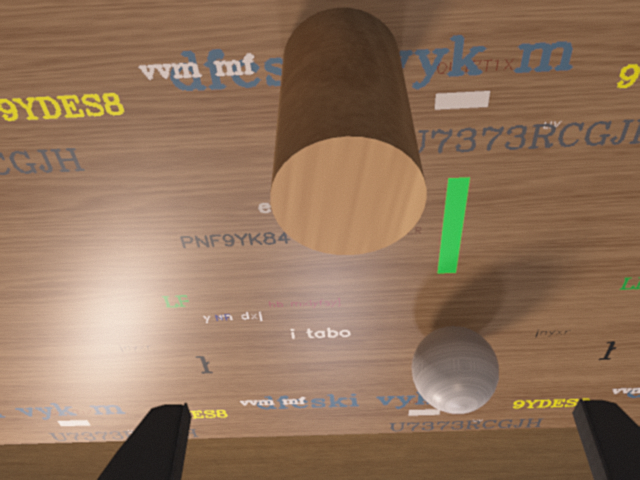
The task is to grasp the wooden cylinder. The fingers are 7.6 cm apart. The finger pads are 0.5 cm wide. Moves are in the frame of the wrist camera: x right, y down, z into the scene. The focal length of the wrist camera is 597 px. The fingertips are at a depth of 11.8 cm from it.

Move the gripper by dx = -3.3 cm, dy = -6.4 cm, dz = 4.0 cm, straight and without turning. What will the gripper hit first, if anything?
Nothing

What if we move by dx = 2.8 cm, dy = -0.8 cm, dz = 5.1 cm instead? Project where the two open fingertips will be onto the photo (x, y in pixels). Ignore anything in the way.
(326, 330) and (595, 327)

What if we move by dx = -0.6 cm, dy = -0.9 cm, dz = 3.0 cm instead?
(192, 339) and (499, 335)

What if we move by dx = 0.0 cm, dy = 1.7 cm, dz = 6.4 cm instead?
(235, 405) and (485, 402)

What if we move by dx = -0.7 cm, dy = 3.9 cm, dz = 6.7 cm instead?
(212, 474) and (458, 472)
